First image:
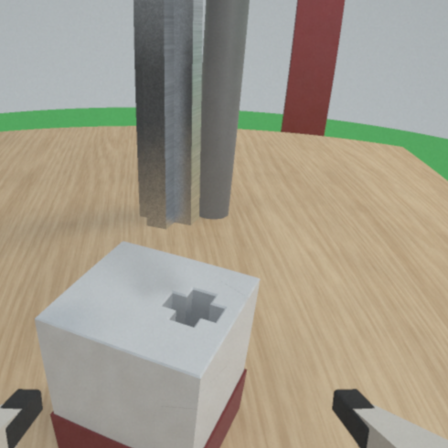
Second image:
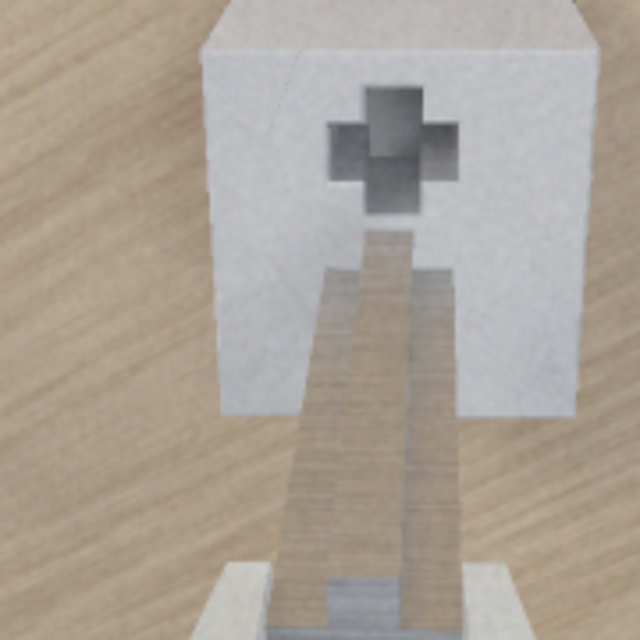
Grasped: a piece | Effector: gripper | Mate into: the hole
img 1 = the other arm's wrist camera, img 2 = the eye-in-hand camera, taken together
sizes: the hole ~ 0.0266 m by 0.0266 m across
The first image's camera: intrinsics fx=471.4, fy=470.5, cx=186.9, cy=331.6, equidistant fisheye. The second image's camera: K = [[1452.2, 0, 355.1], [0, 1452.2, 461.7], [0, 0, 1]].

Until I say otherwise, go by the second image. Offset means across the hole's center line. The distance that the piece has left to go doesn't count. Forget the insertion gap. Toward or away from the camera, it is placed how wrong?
Too far away from the camera

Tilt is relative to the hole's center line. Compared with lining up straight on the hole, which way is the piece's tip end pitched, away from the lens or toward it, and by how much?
Toward the lens, 3°

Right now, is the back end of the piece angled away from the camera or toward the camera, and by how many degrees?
Away from the camera, 3 degrees
